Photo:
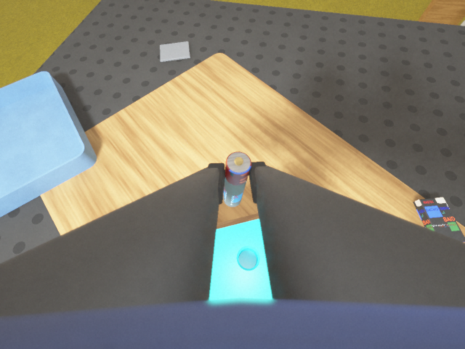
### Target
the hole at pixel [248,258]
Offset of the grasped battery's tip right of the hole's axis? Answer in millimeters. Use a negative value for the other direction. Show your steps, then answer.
Lower end at (232,198), hole at (248,258)
Gap along the axis ≈ 14.7 mm
Pushed straight in, it lands at (233,206)
Its miss has a component of 14.3 px left
Scale that way ≈ 1.62 px/mm
Offset = 14.3 / 1.62 = 8.8 mm
=> -8.8

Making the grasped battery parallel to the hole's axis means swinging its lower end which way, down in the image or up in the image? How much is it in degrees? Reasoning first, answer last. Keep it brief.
Lower end at (232,198)
30 mm back along its center line: (236,176)
If it were straight, that would be at (230,176)
The difference has a component of 0.0 px up in the image
At about 1.96 px/mm, that's 0.0 / 1.96 = 0.0 mm
Its tail end leans asin(0.0 / 30) = 0° that way
=> 0°

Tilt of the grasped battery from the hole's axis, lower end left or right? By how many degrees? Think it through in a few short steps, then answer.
Lower end at (232,198)
30 mm back along its center line: (236,176)
If it were straight, that would be at (230,176)
The difference has a component of 5.8 px right
At about 2.16 px/mm, that's 5.8 / 2.16 = 2.7 mm
Its tail end leans asin(2.7 / 30) = 5° that way, so its lower end points left
=> Left, 5°

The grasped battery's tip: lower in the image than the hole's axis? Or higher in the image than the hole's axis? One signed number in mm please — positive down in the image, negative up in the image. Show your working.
Lower end at (232,198), hole at (248,258)
Gap along the axis ≈ 14.7 mm
Pushed straight in, it lands at (233,206)
Its miss has a component of 51.8 px up in the image
Scale that way ≈ 1.64 px/mm
Offset = 51.8 / 1.64 = 31.6 mm
=> -31.6
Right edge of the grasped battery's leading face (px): (240,198)
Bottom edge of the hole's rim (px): (248,268)
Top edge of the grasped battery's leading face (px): (232,190)
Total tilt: 5°
